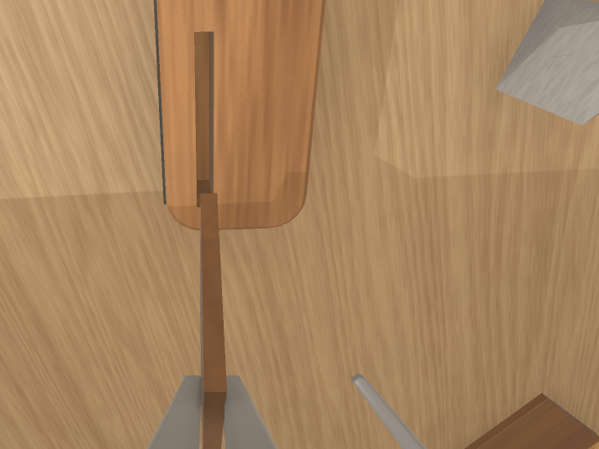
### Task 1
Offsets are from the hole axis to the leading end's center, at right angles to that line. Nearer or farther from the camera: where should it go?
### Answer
nearer
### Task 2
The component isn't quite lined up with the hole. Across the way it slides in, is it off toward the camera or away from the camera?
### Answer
away
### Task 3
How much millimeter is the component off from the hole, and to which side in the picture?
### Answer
5.1 mm to the left
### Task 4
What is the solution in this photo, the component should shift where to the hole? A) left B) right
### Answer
B
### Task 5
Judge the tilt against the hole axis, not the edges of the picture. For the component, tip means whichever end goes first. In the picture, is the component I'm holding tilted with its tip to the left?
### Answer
No
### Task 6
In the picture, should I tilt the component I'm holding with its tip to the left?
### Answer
Yes
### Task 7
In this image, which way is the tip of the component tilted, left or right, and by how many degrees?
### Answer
Right, 5.2 degrees
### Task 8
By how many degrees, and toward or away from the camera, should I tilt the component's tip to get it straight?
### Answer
19.8 degrees, away from the camera.
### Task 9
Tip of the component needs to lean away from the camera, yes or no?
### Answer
Yes
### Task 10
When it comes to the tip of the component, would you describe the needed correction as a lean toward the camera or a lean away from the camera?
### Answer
Away
